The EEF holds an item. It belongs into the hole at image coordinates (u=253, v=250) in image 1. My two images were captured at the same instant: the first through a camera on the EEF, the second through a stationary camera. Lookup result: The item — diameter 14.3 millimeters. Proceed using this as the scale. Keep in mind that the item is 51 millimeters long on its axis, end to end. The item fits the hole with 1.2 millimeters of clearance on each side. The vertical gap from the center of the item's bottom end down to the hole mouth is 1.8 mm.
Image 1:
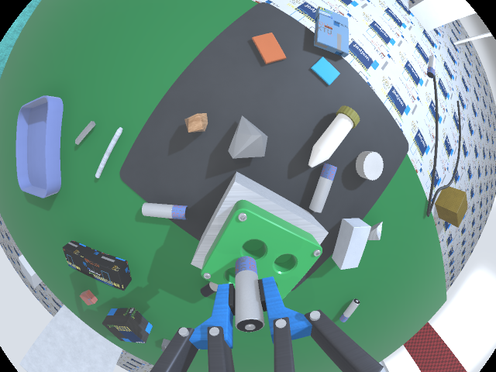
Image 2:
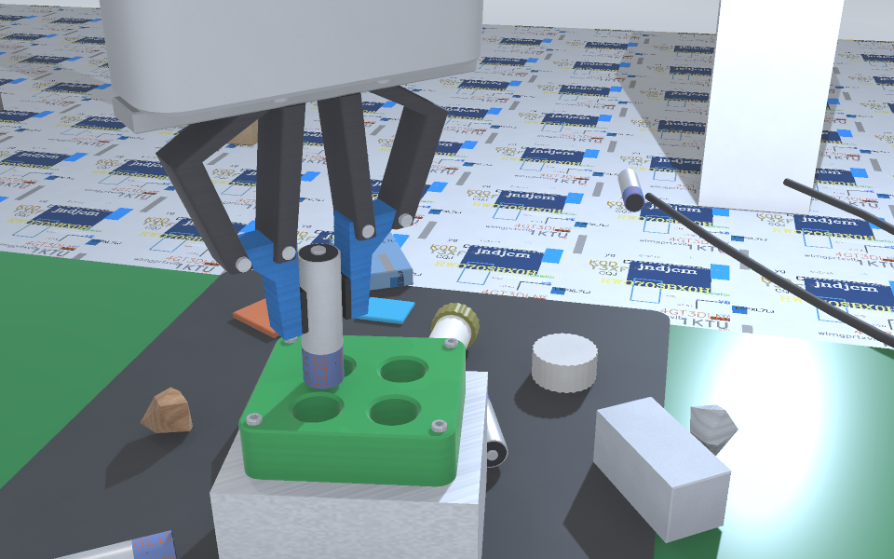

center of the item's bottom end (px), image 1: [245, 263]
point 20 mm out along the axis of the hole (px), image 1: [256, 269]
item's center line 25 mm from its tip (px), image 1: [247, 290]
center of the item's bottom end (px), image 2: [323, 378]
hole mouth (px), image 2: [330, 366]
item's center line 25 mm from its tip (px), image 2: [321, 317]
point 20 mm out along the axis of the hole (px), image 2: [327, 318]
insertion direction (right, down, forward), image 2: [0.01, 0.90, 0.44]
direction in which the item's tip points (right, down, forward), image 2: [-0.03, 0.88, 0.48]
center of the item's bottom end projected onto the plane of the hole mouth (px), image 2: [324, 382]
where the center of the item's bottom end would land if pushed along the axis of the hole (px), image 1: [245, 262]

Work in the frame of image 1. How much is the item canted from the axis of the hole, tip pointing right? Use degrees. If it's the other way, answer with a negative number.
-0.5

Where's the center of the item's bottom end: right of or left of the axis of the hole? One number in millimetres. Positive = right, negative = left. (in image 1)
-6.3

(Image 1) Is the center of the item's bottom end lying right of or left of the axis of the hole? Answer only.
left

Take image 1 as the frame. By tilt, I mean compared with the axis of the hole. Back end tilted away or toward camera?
away

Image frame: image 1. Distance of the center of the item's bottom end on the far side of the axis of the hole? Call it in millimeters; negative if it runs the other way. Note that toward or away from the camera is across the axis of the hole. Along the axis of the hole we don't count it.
9.0

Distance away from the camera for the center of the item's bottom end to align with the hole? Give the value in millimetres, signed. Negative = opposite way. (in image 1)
-9.0

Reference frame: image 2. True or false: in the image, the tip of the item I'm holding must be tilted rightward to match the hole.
True
